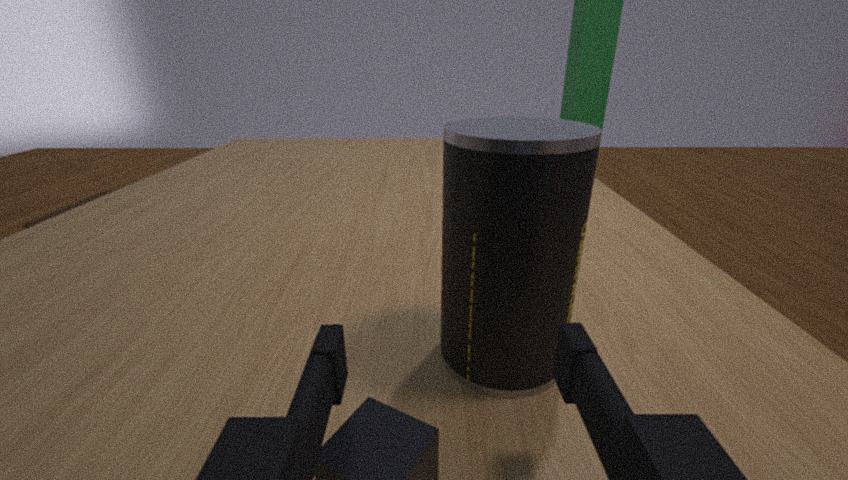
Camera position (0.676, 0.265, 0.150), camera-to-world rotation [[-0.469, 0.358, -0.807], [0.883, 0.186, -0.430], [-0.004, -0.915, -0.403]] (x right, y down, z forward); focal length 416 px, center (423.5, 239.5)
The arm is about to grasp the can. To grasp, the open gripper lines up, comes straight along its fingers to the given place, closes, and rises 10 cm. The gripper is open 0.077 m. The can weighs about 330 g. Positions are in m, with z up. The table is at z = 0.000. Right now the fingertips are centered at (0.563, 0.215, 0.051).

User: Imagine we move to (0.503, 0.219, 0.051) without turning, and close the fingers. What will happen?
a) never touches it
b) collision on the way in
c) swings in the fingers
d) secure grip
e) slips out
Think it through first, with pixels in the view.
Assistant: Open fingertips: (429, 280) and (589, 279)
Their height above the table: 0.051 m
Way in: clear.
The fingers overlap it by 0.024 m from their tips.
Width at the pads: 0.062 m
Once gripped, the pads press on it about 15° from head-on.
Weight: about 330 g
Center of mass: (509, 253)
The pads can hold that.
Answer: d

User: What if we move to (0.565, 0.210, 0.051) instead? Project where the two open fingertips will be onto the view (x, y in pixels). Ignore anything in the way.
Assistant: (330, 349) and (539, 348)

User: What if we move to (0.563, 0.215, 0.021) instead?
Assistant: (352, 411) and (546, 410)

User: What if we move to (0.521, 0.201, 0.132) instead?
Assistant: (368, 106) and (568, 105)

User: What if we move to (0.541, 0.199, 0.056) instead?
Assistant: (346, 300) and (528, 299)

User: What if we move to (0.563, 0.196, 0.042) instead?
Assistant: (308, 353) and (502, 352)

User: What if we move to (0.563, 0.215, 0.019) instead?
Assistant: (352, 415) and (545, 414)

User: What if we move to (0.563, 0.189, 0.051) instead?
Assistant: (292, 330) and (487, 329)

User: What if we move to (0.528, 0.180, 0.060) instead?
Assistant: (330, 270) and (496, 269)
